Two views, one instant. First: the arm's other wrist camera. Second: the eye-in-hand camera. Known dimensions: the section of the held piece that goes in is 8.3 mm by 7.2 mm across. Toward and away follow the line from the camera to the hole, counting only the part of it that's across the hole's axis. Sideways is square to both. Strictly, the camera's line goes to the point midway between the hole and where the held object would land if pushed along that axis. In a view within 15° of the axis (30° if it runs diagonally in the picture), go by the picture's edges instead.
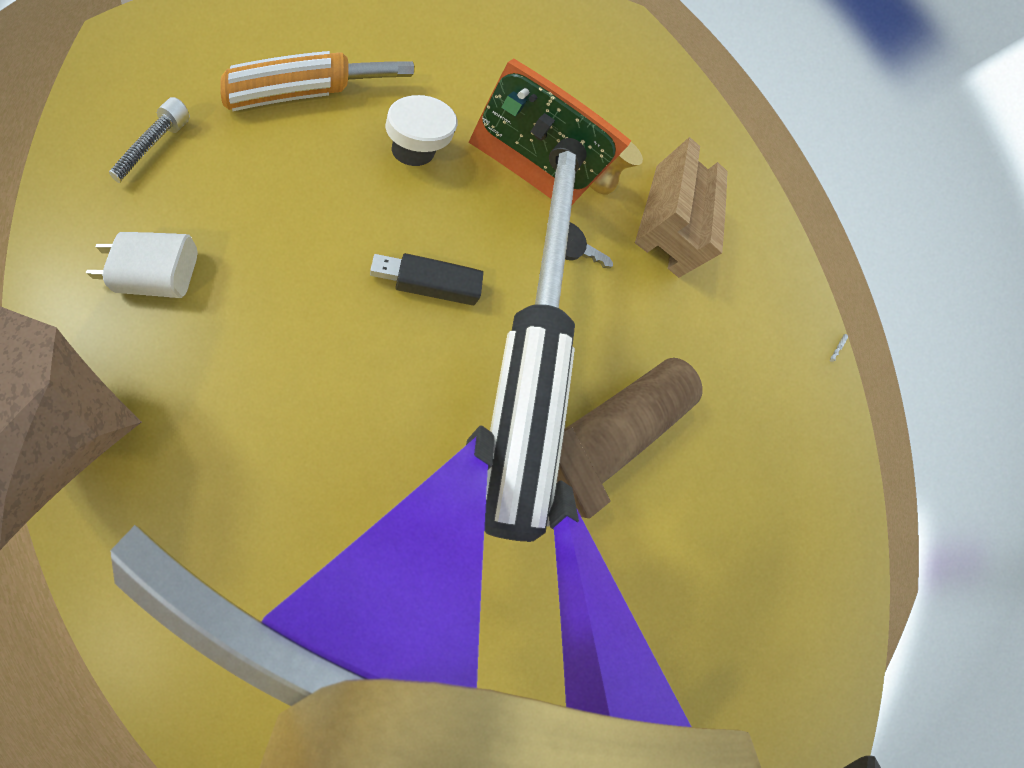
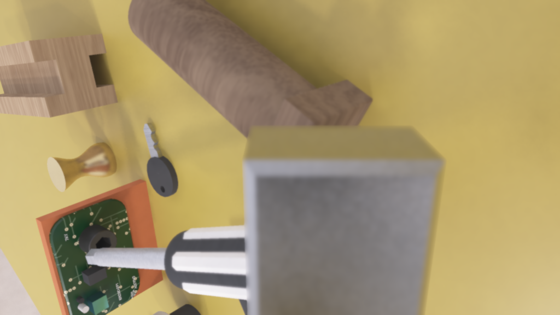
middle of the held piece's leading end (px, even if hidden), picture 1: [567, 156]
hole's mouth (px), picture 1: [563, 161]
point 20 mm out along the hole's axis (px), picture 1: [546, 183]
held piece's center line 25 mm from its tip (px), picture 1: [562, 196]
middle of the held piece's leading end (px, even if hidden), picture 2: [93, 256]
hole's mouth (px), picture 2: [103, 244]
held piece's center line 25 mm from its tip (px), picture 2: [116, 257]
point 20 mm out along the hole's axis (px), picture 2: [124, 257]
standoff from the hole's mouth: 6.6 mm
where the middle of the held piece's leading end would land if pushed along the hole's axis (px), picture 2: [86, 252]
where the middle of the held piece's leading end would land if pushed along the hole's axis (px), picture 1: [572, 150]
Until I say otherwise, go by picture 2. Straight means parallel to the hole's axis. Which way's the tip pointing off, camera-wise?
Away from the camera.
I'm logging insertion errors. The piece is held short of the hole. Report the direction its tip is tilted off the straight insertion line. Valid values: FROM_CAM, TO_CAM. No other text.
FROM_CAM
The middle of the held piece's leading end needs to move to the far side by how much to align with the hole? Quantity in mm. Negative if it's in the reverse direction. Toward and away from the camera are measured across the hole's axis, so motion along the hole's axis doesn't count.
5.4
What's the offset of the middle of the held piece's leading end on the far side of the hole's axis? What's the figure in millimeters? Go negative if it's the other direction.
-5.4
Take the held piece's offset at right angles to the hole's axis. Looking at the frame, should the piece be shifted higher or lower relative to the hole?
Higher
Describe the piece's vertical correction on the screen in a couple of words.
Move it up
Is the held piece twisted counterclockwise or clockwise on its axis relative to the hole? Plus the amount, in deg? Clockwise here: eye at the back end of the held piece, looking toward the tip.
clockwise, 2°
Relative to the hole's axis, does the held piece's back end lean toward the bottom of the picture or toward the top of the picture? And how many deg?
up, 12°
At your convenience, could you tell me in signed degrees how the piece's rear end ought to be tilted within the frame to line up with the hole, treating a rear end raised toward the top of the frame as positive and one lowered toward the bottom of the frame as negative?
-12°
